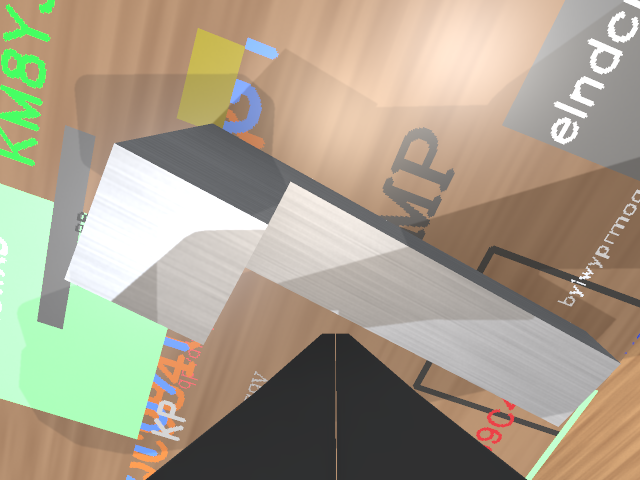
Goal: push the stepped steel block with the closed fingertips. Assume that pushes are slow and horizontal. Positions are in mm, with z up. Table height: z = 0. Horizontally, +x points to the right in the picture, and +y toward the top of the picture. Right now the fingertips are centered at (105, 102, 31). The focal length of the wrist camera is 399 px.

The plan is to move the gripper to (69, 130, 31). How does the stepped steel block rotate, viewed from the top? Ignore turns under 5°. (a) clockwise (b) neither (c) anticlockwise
a

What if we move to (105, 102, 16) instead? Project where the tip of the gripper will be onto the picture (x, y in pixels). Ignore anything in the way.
(335, 319)

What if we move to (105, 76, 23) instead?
(334, 406)
